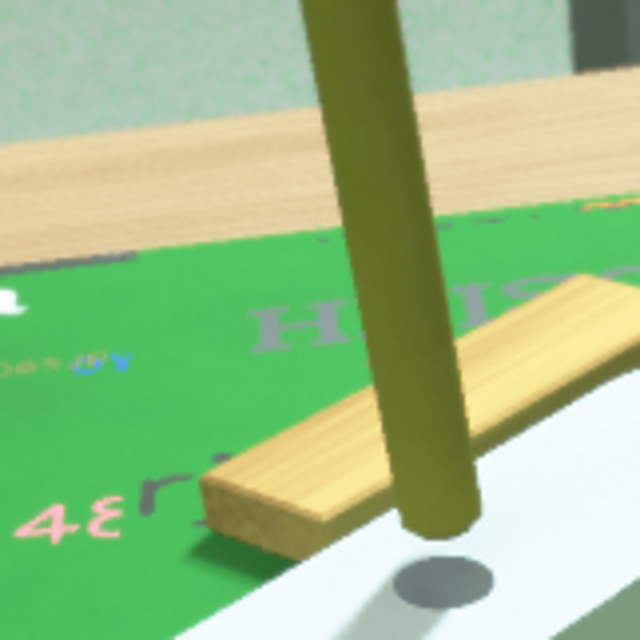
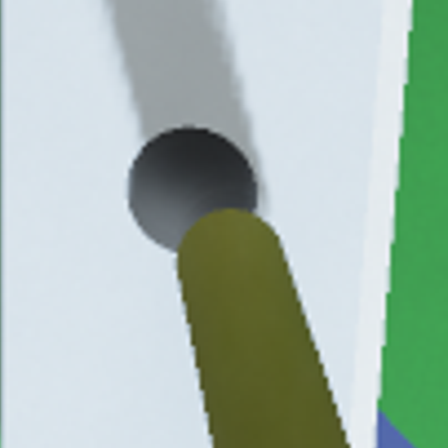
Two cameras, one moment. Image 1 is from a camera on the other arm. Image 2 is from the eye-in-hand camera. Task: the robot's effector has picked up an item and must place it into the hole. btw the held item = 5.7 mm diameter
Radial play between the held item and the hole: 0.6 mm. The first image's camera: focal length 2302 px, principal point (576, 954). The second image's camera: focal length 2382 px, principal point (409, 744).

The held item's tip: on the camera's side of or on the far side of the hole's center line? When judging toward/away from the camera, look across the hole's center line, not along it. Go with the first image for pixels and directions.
Far side

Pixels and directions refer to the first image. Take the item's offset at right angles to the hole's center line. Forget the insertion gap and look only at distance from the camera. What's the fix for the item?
Move it toward the camera.
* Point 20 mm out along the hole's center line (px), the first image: (427, 299)
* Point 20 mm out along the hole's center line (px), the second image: (161, 320)
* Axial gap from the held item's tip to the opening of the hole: 2.1 mm

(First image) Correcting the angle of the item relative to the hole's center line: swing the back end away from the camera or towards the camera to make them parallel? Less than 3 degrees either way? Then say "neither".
Towards
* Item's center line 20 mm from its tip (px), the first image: (391, 236)
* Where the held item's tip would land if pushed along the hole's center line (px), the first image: (445, 555)
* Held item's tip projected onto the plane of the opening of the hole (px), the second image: (231, 245)
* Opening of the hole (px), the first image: (444, 582)
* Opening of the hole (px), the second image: (192, 192)

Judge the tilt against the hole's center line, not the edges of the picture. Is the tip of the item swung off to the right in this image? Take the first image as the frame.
Yes.

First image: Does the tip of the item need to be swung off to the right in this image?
No.
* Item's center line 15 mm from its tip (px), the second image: (255, 355)
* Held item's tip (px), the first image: (444, 528)
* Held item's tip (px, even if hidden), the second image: (229, 257)
